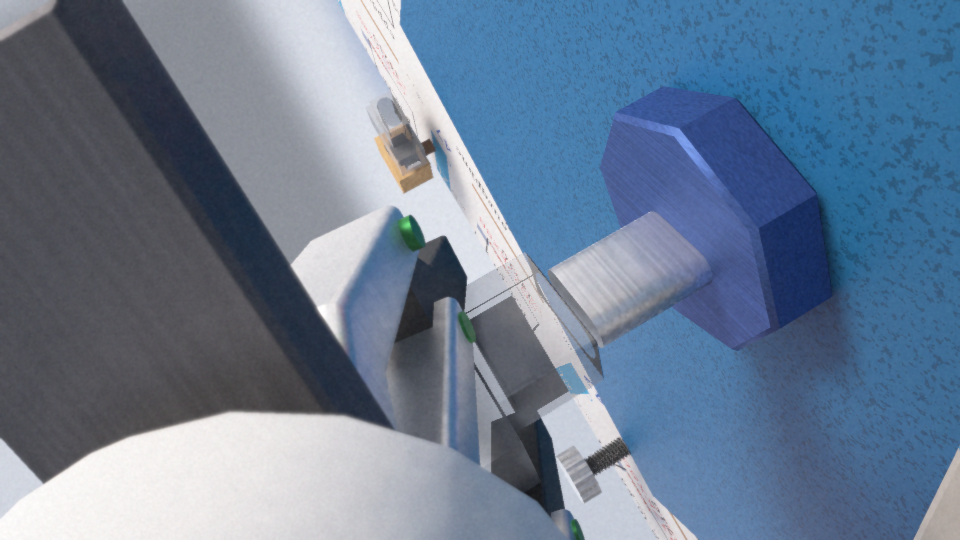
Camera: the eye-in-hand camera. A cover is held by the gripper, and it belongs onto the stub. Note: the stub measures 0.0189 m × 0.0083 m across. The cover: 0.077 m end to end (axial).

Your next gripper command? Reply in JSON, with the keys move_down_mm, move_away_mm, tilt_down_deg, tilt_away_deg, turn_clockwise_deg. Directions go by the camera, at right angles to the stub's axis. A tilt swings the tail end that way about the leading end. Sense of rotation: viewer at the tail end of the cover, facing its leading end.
{"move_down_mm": -0.1, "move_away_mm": 0.0, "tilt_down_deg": 0, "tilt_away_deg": 0, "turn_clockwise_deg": 0}
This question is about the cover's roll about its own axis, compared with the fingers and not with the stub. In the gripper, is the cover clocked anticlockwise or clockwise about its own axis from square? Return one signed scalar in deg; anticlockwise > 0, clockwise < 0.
-30
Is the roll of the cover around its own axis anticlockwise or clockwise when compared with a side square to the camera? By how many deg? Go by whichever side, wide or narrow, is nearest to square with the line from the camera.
anticlockwise, 32°
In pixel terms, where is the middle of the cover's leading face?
(564, 313)
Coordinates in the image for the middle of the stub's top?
(574, 307)
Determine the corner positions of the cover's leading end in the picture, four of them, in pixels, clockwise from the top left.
(524, 249), (598, 342), (605, 381), (537, 291)
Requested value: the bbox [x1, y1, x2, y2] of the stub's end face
[547, 269, 603, 347]
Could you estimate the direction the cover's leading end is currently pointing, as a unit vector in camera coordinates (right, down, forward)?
[0.86, -0.49, 0.11]
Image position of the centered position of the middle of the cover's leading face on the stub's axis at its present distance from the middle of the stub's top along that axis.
(563, 313)
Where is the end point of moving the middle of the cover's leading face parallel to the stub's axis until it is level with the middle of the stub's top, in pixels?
(574, 308)
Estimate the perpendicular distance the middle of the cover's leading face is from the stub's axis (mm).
0.1 mm
